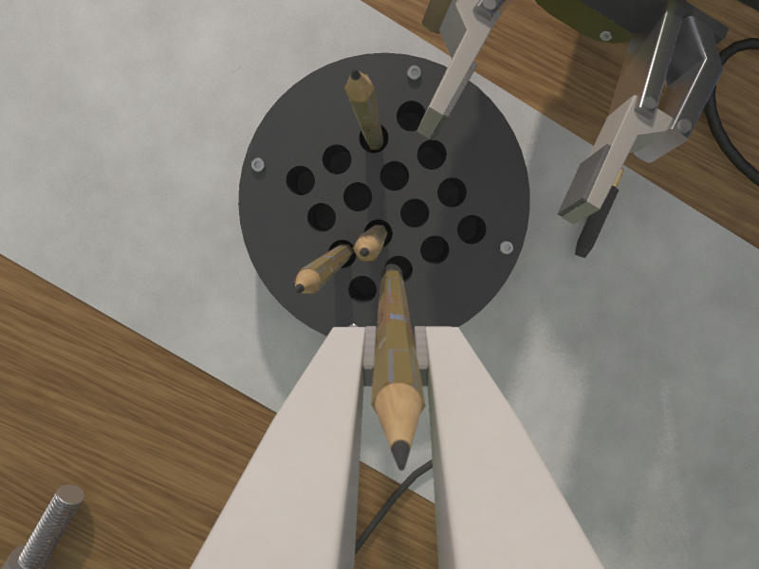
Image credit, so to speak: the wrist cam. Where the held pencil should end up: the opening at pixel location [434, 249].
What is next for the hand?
Swing the held pencil's back end 2 degrees up in the image, pivoting on its leading end. Shift the held pencil 21.0 mm right and 6.7 mm up in the image. Then push it straight in.
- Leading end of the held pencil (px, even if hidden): (391, 274)
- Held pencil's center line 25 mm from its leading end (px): (392, 285)
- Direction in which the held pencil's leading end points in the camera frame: [0.02, -0.18, 0.98]

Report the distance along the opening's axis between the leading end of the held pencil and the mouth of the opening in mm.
Unclear from nearly end-on: roughly 36 to 62 mm. A look from the side would help.
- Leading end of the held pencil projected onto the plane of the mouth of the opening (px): (392, 263)
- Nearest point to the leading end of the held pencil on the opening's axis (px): (443, 258)
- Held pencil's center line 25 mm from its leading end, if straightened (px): (391, 282)
